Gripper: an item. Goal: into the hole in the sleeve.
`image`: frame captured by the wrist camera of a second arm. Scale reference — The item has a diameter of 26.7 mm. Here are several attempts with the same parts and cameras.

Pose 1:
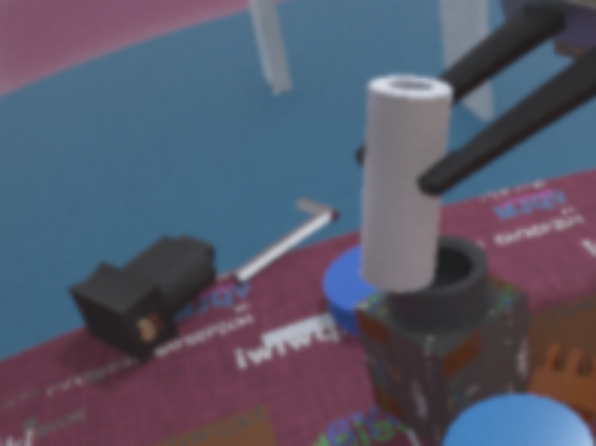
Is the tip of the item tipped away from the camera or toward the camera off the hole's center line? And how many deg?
7° toward
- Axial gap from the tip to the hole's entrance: 4.3 mm

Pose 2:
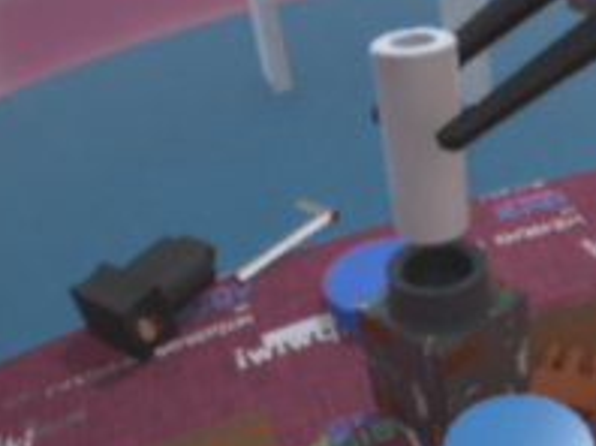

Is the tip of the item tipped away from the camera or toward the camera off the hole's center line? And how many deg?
0°
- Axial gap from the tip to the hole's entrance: 17.8 mm

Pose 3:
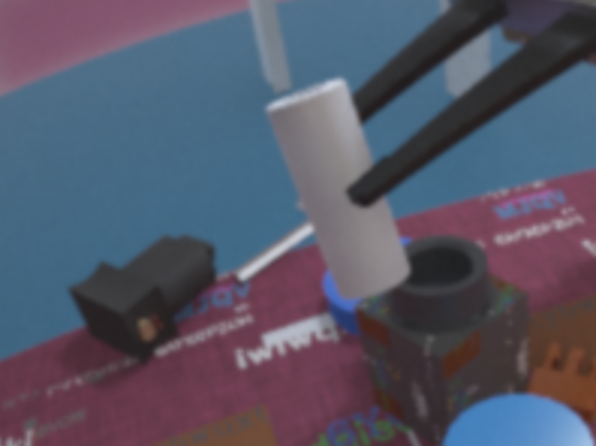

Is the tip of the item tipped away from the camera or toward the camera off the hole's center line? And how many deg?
15° toward
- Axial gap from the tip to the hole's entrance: 8.7 mm

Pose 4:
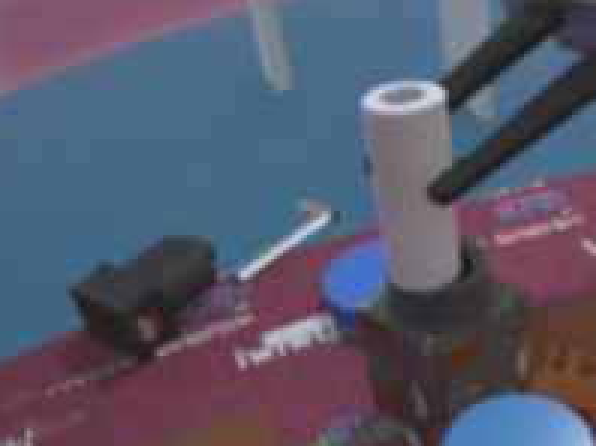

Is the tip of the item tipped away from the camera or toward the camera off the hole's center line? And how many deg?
0°
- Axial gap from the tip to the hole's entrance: 0.1 mm

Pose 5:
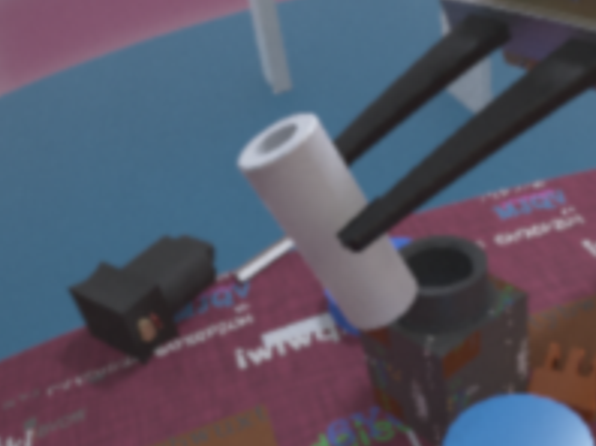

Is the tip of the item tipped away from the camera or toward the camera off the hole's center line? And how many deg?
1° away
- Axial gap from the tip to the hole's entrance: 5.8 mm

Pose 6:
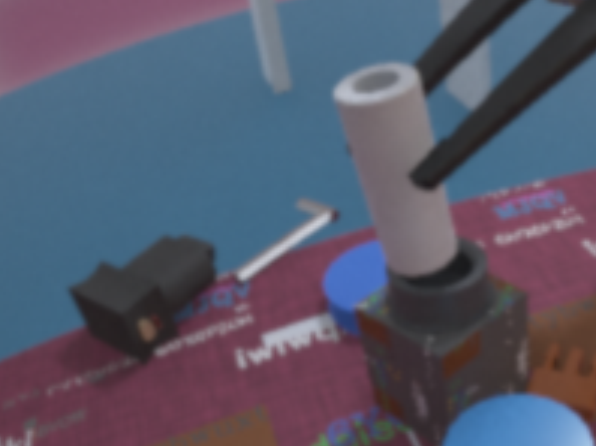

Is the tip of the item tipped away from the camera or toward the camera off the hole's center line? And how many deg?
5° away
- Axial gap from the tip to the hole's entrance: 9.5 mm

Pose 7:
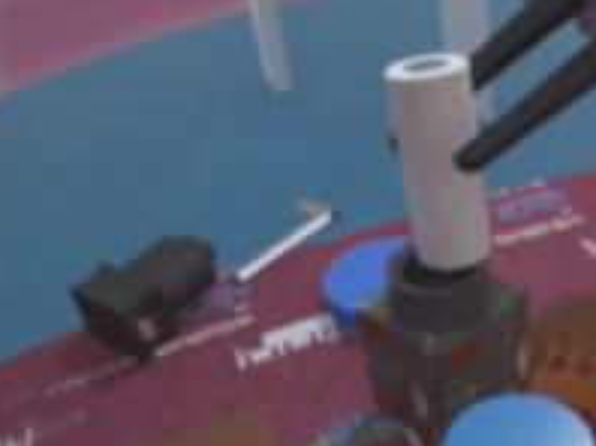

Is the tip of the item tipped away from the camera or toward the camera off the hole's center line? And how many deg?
4° toward
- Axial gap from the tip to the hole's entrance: 9.4 mm

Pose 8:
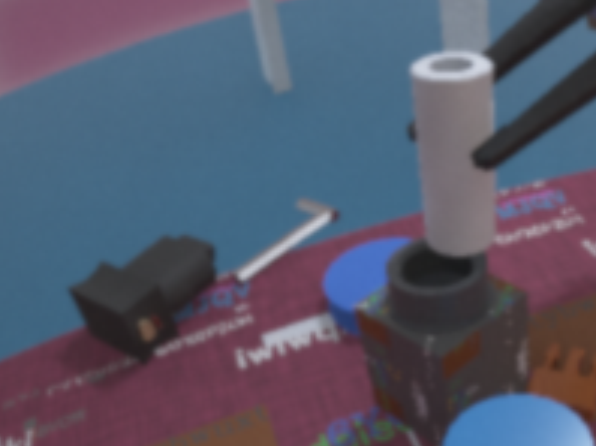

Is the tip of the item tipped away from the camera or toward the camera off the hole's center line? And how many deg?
1° away
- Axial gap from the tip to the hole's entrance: 5.4 mm
